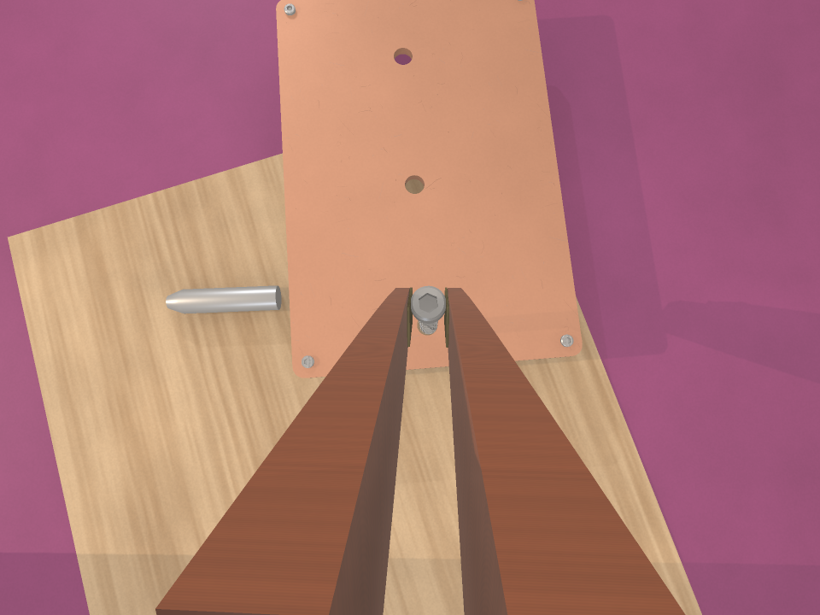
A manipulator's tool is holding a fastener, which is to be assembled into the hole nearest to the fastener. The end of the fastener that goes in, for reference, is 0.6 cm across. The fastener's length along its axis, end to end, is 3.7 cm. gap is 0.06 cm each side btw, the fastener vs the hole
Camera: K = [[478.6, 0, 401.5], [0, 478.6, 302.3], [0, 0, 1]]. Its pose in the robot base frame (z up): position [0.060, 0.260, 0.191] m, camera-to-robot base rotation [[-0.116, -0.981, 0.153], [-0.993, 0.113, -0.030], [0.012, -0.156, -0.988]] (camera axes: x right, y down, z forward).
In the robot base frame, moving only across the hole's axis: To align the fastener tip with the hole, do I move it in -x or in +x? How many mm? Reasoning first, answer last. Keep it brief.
Move right ≈ 0.3 mm, along [-0.12, -0.99, 0.00]
Move down in the image ≈ -1.3 mm, along [-0.99, 0.12, 0.00]
x: 0.3 × -0.12 + -1.3 × -0.99 = 1.3 mm
=> +x, 1.3 mm

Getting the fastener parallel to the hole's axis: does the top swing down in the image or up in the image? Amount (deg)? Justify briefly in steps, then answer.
Tip at [428, 325]
30 mm back along its center line: [428, 308]
If it were straight, that would be at [436, 313]
The difference has a component of 5.7 px up in the image
At about 3.67 px/mm, that's 5.7 / 3.67 = 1.6 mm
Its top leans asin(1.6 / 30) = 3° that way, so its tip points down in the image
=> down, 3°

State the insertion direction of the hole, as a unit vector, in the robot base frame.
[0.00, 0.00, -1.00]

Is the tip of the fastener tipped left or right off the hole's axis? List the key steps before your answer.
Tip at [428, 325]
30 mm back along its center line: [428, 308]
If it were straight, that would be at [436, 313]
The difference has a component of 7.6 px left
At about 3.7 px/mm, that's 7.6 / 3.7 = 2.1 mm
Its top leans asin(2.1 / 30) = 4° that way, so its tip points right
=> right

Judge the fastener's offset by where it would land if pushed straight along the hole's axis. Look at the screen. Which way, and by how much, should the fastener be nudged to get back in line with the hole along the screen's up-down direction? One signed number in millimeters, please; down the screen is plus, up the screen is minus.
-1.3 mm

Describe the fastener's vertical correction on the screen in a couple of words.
Move it up

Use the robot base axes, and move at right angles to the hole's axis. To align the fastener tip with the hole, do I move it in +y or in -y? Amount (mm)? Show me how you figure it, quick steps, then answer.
Move right ≈ 0.3 mm, along [-0.12, -0.99, 0.00]
Move down in the image ≈ -1.3 mm, along [-0.99, 0.12, 0.00]
y: 0.3 × -0.99 + -1.3 × 0.12 = -0.5 mm
=> -y, 0.5 mm

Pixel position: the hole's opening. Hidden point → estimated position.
[427, 325]

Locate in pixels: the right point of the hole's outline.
[437, 325]

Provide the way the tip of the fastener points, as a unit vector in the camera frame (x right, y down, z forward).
[0.06, 0.21, 0.98]

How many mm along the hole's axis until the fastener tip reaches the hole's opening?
Hard to tell when looking along the axis: about 0 to 14 mm. A look from the side would settle it.

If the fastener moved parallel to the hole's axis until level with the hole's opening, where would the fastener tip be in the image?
[426, 328]

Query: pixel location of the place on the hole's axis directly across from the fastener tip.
[429, 321]

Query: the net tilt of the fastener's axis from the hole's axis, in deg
5°
